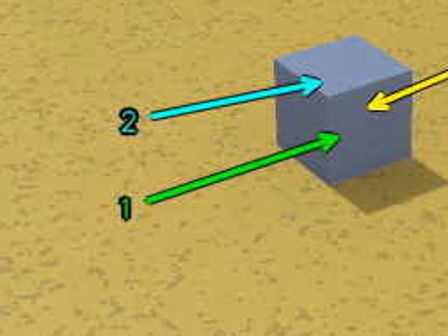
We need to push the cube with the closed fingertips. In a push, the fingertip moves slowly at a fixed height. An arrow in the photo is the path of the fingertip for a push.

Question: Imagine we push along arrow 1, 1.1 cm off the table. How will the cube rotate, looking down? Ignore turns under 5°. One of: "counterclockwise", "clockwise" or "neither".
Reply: counterclockwise
